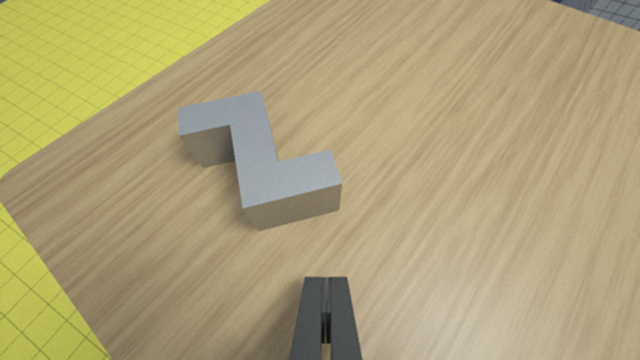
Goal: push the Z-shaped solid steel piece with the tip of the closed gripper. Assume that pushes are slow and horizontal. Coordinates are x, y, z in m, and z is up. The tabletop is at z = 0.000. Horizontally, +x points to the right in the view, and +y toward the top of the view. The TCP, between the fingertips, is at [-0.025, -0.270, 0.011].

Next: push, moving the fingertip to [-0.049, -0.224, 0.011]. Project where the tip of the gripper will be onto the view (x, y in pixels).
[280, 201]

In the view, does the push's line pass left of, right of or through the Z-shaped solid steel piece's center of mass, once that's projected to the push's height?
Through it

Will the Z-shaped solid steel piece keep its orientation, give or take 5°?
Yes.
